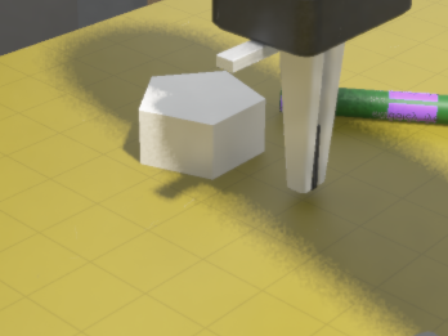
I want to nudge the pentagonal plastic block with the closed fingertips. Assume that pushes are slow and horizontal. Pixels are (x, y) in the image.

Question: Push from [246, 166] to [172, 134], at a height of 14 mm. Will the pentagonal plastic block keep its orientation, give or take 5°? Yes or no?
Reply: No
